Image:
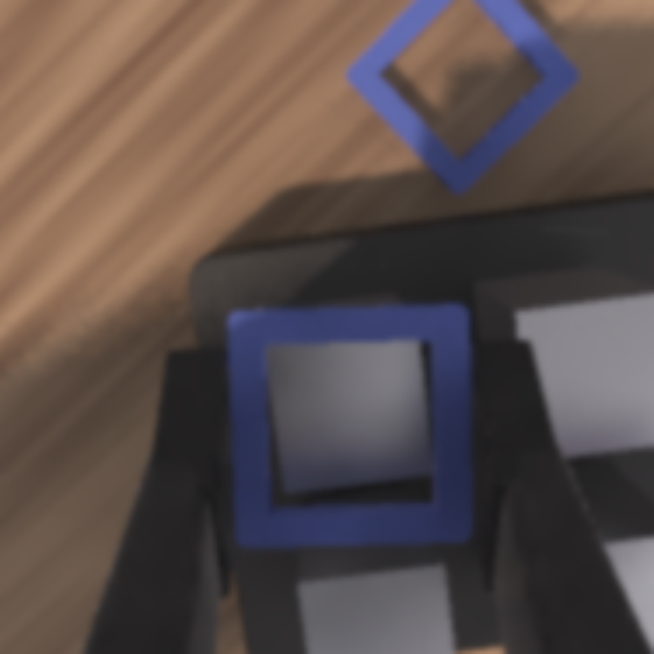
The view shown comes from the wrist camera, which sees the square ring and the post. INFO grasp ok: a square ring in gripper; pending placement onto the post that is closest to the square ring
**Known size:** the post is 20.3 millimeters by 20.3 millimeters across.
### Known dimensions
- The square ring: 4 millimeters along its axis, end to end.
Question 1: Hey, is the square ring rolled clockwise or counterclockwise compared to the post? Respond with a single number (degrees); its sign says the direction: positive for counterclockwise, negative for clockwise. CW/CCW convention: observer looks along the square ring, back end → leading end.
-6

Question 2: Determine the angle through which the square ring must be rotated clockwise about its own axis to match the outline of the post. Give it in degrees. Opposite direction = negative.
-6

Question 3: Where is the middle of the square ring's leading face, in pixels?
(350,424)

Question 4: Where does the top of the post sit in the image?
(349,410)

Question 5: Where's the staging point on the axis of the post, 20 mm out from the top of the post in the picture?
(355,446)

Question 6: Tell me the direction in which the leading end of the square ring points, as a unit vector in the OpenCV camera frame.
[0.01, -0.11, 0.99]

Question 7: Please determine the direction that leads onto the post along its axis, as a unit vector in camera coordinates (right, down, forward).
[-0.01, -0.22, 0.97]

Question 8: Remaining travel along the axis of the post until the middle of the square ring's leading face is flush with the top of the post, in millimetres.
Can't tell exactly from nearly end-on: about 2 to 18 mm. A look from the side would help.

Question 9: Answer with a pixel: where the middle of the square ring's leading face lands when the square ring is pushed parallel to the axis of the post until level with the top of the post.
(348,410)
